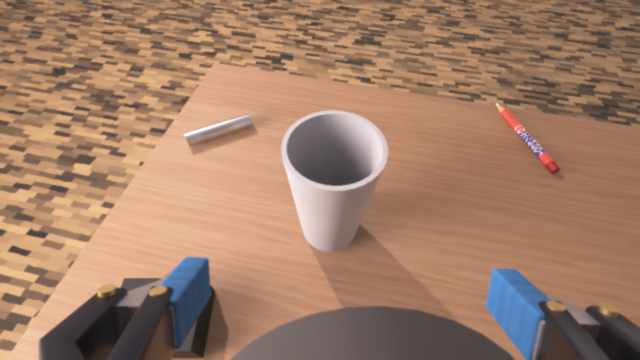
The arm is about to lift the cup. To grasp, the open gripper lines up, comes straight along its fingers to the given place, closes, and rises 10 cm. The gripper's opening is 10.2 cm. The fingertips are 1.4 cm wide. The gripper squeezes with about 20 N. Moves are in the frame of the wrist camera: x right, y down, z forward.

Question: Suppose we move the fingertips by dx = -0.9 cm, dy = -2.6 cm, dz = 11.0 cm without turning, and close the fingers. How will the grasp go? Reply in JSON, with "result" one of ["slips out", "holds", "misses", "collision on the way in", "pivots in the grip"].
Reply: {"result": "slips out"}
